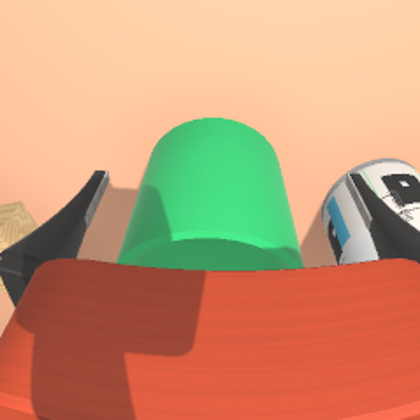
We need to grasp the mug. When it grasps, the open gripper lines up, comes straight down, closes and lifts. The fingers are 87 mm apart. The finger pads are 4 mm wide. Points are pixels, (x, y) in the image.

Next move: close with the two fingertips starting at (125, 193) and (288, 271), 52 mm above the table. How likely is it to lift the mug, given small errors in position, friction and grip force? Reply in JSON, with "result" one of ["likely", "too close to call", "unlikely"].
{"result": "likely"}
